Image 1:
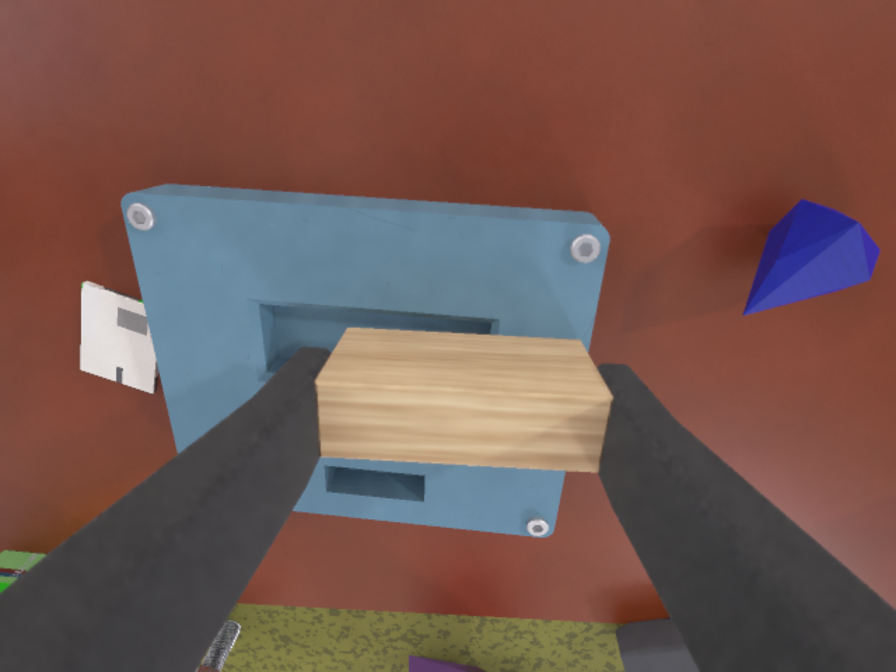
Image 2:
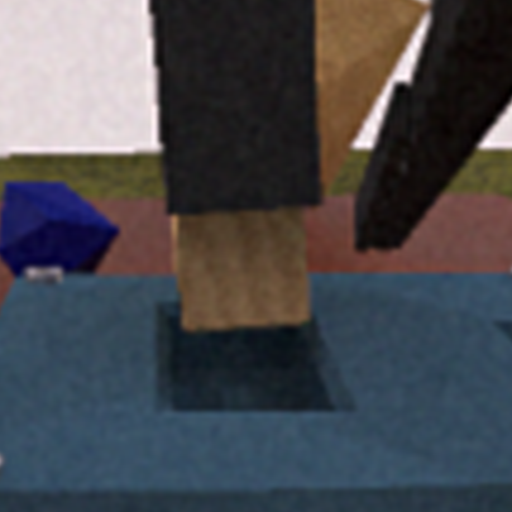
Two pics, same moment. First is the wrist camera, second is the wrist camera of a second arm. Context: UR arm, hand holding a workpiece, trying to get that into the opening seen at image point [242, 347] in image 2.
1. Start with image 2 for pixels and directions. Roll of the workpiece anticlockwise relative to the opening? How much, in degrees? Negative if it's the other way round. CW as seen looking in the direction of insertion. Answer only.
0

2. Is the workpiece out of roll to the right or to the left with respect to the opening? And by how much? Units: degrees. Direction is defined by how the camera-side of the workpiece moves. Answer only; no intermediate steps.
0°

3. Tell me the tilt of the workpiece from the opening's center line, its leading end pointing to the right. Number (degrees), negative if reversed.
4

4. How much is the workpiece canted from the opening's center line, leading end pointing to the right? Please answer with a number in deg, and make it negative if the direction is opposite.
4

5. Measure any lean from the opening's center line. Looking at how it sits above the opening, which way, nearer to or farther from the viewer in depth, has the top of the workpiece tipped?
Away from the viewer

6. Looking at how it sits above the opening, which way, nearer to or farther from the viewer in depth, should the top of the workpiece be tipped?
Toward the viewer

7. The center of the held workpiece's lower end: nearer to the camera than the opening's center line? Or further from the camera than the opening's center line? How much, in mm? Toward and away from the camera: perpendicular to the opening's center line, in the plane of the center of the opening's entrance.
24.3 mm further

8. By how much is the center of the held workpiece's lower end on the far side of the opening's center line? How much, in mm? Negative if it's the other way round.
24.3

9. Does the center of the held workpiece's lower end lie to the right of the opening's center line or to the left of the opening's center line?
Left

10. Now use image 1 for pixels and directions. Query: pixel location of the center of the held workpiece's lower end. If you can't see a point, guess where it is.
(461, 364)

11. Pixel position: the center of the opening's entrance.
(372, 351)

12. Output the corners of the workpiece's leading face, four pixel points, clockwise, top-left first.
(350, 328), (577, 340), (568, 398), (352, 386)

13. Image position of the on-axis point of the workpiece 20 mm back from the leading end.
(461, 402)

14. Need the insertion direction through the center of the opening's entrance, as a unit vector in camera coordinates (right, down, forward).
[0.09, -0.42, 0.90]

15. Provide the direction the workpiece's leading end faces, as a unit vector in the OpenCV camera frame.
[0.03, -0.37, 0.93]

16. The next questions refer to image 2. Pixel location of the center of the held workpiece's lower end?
(235, 298)

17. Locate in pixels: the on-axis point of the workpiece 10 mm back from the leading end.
(231, 236)

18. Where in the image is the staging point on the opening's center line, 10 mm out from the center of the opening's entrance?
(242, 280)

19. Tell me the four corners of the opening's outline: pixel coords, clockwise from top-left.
(168, 303), (294, 302), (339, 406), (172, 408)

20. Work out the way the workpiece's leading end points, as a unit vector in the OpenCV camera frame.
[0.06, 0.99, 0.12]

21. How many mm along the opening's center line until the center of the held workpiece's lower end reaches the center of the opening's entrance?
2.3 mm

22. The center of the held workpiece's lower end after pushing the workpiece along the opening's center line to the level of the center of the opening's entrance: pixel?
(235, 312)

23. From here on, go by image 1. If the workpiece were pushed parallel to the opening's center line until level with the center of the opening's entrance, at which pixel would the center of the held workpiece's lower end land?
(462, 360)
